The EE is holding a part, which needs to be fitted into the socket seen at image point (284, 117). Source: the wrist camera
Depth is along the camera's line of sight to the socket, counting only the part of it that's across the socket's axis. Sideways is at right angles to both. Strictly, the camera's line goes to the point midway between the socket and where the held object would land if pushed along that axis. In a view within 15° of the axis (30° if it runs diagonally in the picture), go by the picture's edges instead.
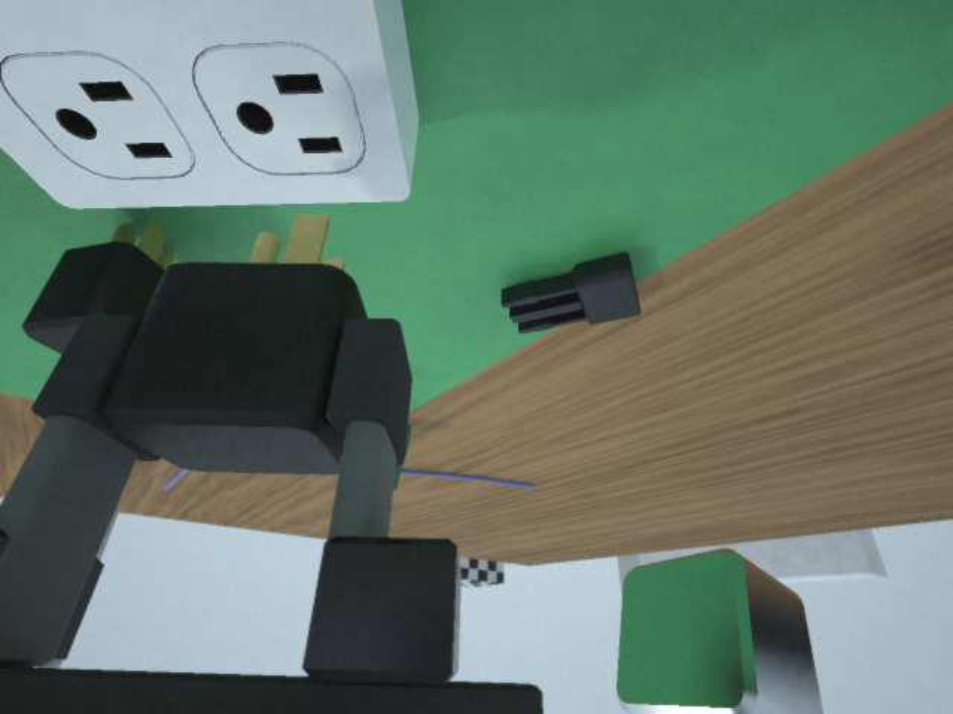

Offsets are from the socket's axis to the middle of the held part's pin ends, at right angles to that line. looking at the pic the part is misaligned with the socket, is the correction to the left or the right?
to the left
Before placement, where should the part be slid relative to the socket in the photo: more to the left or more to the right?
It should be slid more to the left.
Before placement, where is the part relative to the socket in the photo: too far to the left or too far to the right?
It's too far to the right.
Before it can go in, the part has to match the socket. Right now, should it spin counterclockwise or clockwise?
counterclockwise
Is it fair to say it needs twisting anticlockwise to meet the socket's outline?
Yes
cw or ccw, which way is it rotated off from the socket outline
cw
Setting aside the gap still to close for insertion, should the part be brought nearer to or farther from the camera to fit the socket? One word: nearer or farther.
nearer
